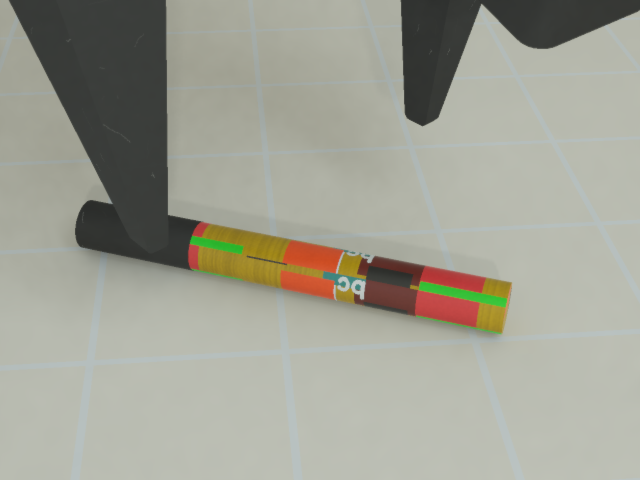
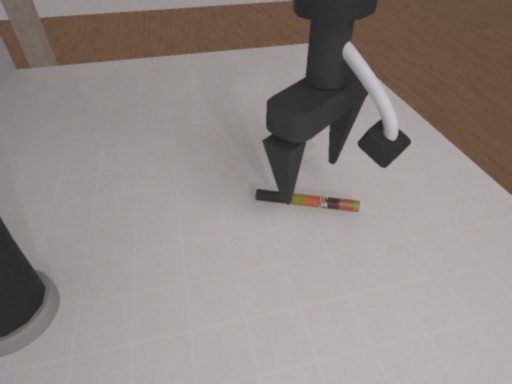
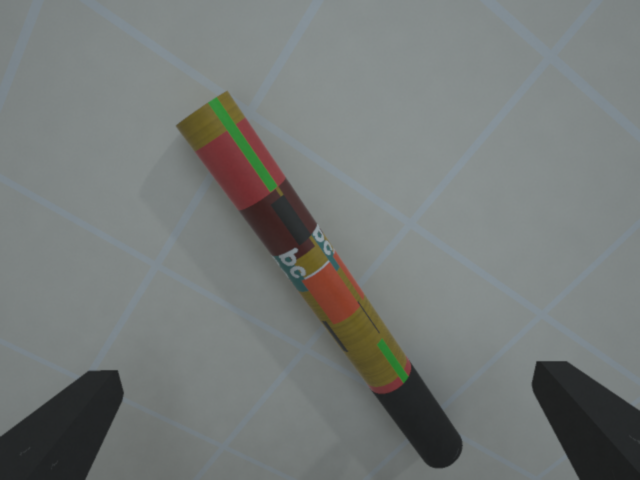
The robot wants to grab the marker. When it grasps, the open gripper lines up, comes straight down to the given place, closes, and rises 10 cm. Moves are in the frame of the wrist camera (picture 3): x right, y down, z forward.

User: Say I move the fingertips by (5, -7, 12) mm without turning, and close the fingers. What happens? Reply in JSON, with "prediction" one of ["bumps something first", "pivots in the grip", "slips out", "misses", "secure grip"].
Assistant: {"prediction": "misses"}

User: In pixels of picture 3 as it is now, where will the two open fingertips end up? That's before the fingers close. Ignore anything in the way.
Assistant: (161, 339) and (530, 331)

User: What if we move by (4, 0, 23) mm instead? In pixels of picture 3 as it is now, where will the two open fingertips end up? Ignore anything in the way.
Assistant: (169, 355) and (507, 348)

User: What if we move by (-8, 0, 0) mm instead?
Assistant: (86, 381) and (499, 373)

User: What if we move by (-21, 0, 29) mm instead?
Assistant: (98, 350) and (421, 344)
